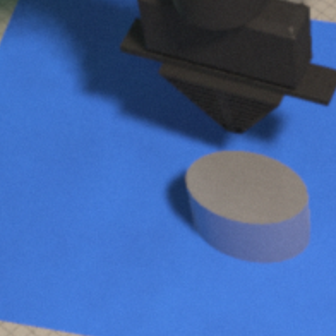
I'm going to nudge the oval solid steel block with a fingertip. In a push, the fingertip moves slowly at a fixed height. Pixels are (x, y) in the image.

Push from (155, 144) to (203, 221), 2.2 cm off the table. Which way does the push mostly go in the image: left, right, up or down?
down

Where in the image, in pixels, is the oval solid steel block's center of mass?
(249, 207)

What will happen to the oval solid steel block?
It slides, and turns counterclockwise by about 40° (seen from above).
